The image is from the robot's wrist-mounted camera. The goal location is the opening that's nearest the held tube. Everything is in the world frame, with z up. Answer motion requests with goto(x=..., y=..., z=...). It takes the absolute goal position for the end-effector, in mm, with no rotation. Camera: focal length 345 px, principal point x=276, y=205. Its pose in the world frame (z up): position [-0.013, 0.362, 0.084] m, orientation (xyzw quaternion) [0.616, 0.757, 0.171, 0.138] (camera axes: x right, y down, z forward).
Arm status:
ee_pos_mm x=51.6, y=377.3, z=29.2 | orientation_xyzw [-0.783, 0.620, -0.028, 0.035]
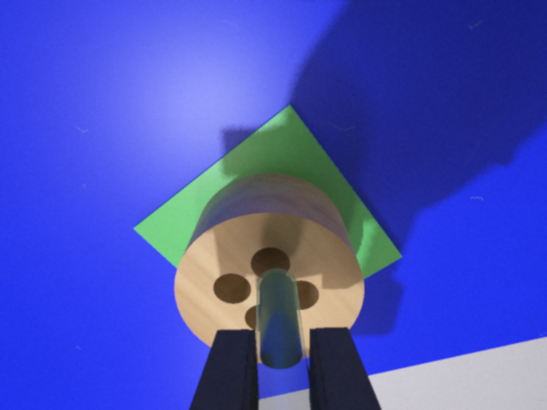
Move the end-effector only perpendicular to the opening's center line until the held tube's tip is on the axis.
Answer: goto(x=50.5, y=375.3, z=29.2)
